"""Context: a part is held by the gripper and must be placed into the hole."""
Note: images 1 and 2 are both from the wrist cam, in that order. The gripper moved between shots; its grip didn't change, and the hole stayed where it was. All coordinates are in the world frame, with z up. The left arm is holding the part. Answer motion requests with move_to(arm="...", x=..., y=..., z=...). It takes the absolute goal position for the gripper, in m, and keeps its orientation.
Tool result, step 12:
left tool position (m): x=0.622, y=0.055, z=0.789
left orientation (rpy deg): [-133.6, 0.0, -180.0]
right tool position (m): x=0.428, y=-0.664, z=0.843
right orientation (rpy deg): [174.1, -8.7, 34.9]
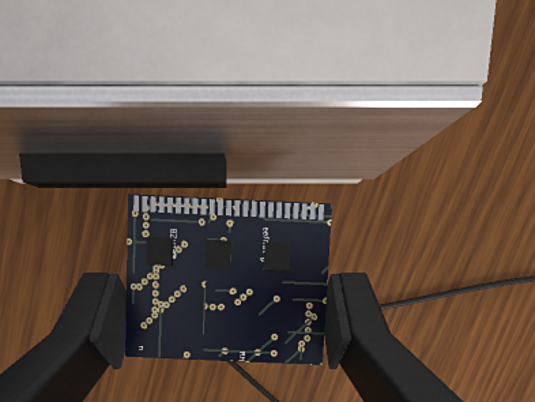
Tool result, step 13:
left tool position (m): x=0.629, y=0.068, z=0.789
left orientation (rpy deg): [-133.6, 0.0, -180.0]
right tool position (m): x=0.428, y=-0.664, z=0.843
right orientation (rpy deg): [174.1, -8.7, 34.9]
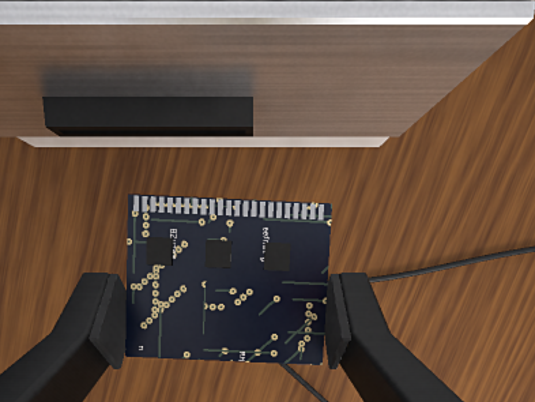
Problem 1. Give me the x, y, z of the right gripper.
x=0.428, y=-0.664, z=0.843
